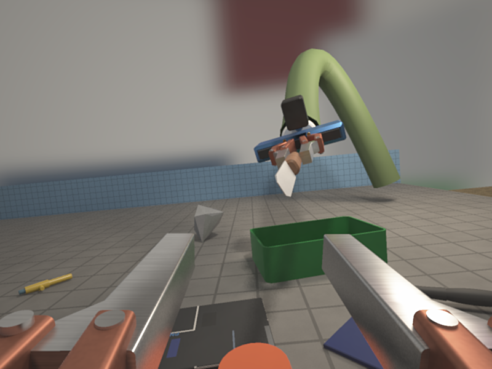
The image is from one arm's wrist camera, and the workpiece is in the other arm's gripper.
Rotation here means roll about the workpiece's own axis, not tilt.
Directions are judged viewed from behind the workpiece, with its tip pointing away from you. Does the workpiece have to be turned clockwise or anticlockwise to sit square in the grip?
anticlockwise
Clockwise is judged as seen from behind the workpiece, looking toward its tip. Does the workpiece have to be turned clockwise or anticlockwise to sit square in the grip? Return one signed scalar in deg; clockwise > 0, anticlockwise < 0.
-17
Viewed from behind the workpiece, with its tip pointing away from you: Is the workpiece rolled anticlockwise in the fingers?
no
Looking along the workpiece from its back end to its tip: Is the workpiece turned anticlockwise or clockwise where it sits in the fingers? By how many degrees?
17 degrees clockwise
